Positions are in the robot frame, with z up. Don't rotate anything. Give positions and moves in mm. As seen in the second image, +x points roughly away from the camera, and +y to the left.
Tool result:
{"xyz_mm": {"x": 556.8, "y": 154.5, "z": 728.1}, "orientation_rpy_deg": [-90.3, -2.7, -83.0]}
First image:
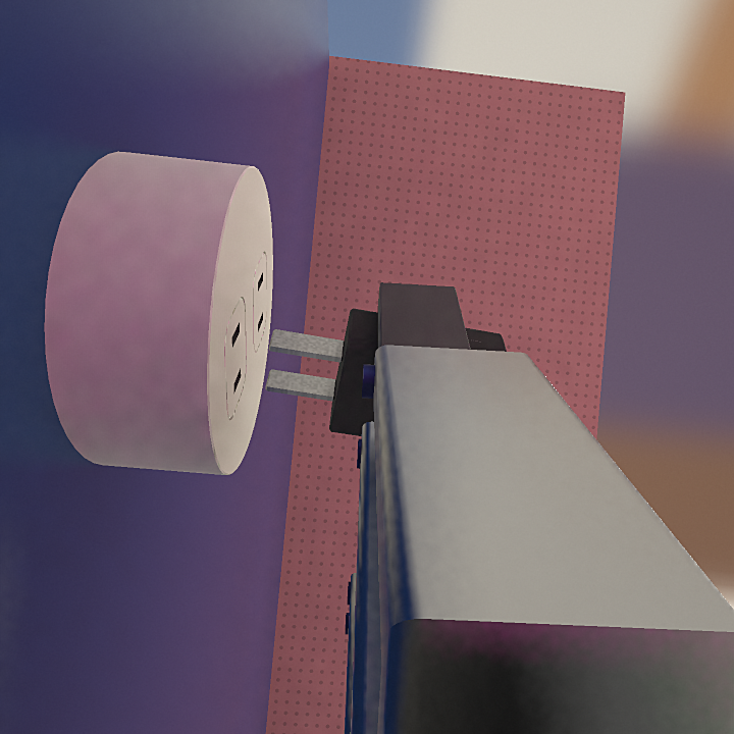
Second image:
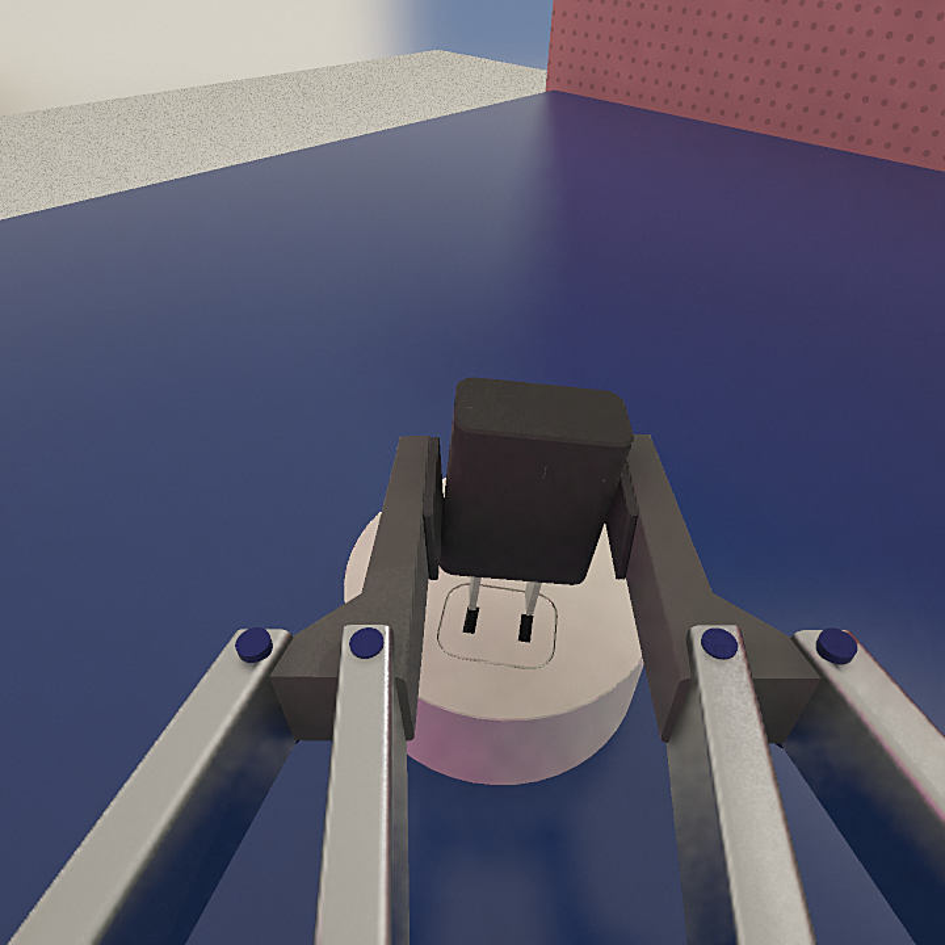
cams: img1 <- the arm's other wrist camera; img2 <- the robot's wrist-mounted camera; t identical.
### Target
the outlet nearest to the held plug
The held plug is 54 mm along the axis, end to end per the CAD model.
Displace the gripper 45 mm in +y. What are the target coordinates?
{"x": 556.8, "y": 199.5, "z": 728.1}

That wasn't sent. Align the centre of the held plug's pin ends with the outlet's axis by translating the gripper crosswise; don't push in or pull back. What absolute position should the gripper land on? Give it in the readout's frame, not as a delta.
{"x": 556.3, "y": 154.5, "z": 728.1}
